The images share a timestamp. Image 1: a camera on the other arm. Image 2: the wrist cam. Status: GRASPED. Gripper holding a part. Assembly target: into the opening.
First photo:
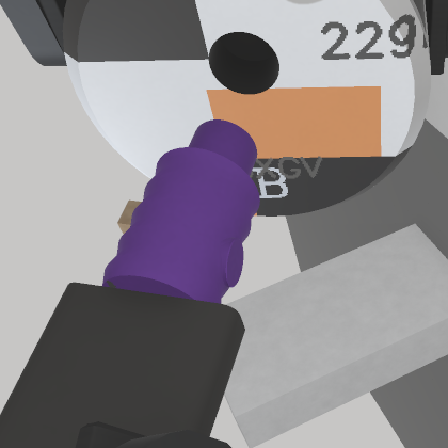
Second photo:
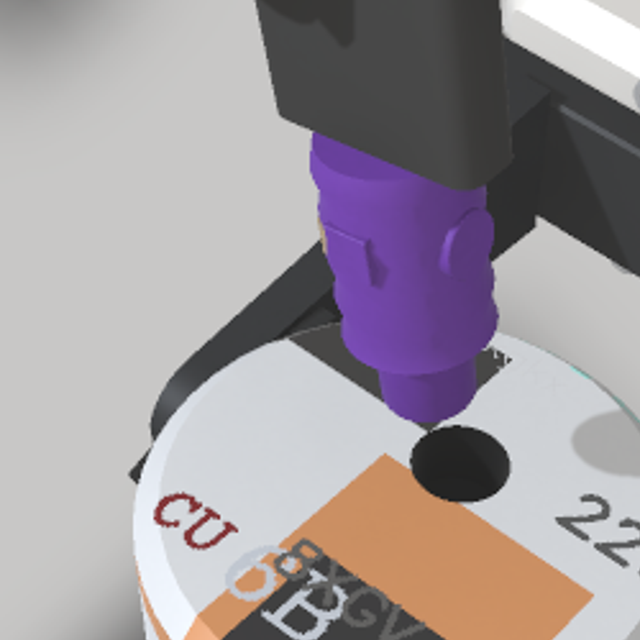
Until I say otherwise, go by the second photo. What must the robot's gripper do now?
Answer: Swing the part's tail end 10° to the right and 4° toward the viewer, pivoting on its leading end. Move the part 3 mm to the right and 2 mm away from the viewer. Then guide it straight in.
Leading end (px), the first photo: (227, 143)
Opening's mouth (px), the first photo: (244, 64)
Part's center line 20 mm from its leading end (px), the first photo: (174, 268)
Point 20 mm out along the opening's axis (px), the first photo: (226, 169)
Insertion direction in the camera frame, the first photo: [0.00, -0.83, 0.56]
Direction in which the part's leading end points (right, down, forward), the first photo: [0.19, -0.84, 0.51]
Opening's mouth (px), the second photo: (460, 463)
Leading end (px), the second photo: (430, 391)
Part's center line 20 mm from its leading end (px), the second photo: (401, 195)
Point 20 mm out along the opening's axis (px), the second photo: (480, 306)
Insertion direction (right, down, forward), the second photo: [-0.13, 0.59, 0.79]
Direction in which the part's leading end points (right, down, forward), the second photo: [0.04, 0.66, 0.75]
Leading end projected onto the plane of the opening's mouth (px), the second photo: (421, 476)
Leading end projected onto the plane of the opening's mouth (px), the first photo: (237, 88)
